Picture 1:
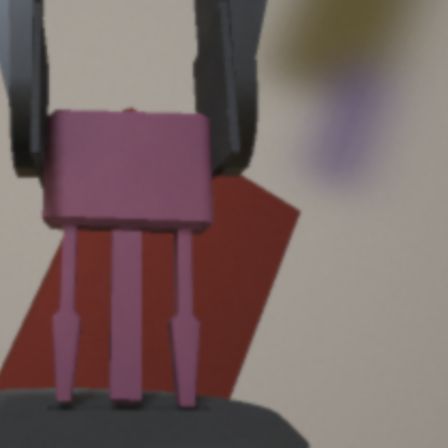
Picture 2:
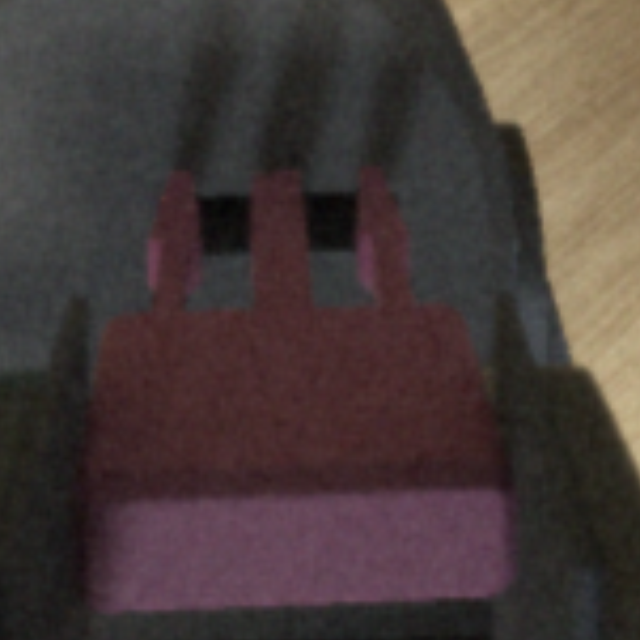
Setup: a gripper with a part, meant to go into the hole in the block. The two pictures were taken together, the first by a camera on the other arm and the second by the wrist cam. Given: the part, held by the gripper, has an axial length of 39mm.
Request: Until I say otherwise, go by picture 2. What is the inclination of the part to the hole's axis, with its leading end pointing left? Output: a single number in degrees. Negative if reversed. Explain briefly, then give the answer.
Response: Leading end at [275, 195]
30 mm back along its center line: [289, 436]
If it were straight, that would be at [270, 436]
The difference has a component of 19.4 px right
At about 17.06 px/mm, that's 19.4 / 17.06 = 1.1 mm
Its back end leans asin(1.1 / 30) = 2° that way, so its leading end points left
Answer: 2
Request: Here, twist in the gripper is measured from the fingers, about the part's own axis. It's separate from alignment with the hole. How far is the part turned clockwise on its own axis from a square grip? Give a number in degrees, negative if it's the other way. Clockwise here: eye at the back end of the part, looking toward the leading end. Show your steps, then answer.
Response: Across its leading end, its midline runs from [169, 198] to [381, 192]
Square in the fingers, that would run from [169, 198] to [381, 192]
So it's rolled about 0°
Answer: 0
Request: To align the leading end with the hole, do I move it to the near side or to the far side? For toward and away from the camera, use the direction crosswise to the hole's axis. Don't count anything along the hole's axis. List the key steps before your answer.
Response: Picture 2: leading end at [275, 195], hole at [278, 223]
Picture 1: leading end at [124, 401], hole at [128, 407]
Let g be the gap along the axis, d the offset away from picture 2's camera, and s the offset to the right in picture 2
s ≈ -0.3 mm
In picture 2 it looks -2.1 mm out along the axis: 0.44 g + 0.9 d = -2.1
In picture 1 it looks 0.8 mm out along the axis: 0.99 g - 0.12 d + 0.01 s = 0.8
Solving: g = 0.5 mm, d = -2.6 mm
Answer: far side
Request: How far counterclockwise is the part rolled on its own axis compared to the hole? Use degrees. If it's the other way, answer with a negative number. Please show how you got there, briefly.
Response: Across its leading end, its midline runs from [169, 198] to [381, 192]
Matched to the hole, that would run from [169, 200] to [381, 190]
So it's rolled about 1° clockwise
Answer: -1
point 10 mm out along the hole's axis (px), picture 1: [125, 324]
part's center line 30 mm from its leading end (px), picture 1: [126, 175]
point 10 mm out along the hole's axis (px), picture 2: [277, 288]
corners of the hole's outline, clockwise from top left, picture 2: [156, 196], [399, 189], [400, 249], [158, 256]
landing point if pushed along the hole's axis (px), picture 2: [275, 192]
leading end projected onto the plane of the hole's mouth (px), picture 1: [124, 405]
